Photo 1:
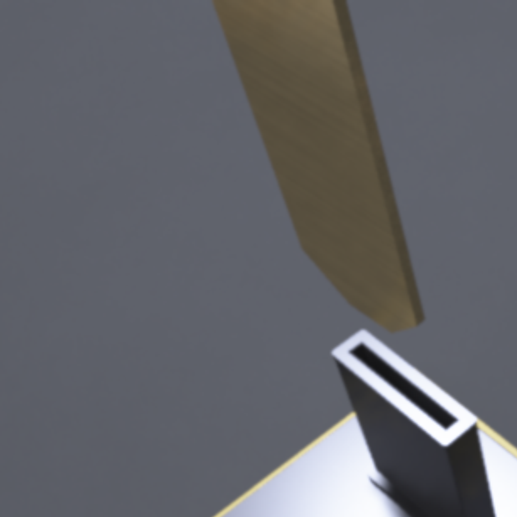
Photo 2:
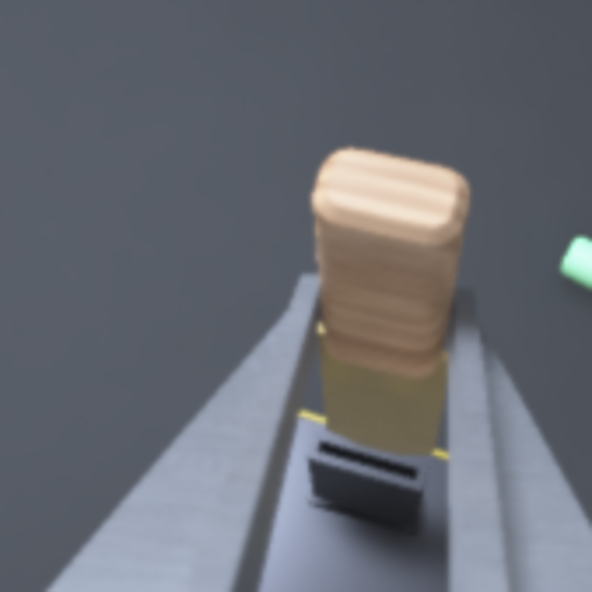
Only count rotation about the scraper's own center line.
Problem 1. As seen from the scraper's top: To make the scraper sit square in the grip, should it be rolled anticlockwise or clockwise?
Anticlockwise
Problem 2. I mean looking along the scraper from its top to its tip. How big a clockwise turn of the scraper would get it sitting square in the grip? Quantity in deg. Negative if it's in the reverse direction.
-9
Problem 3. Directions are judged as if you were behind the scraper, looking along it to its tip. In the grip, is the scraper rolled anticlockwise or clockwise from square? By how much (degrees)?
9° clockwise
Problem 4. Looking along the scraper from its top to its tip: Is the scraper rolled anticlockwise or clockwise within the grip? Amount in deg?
9° clockwise
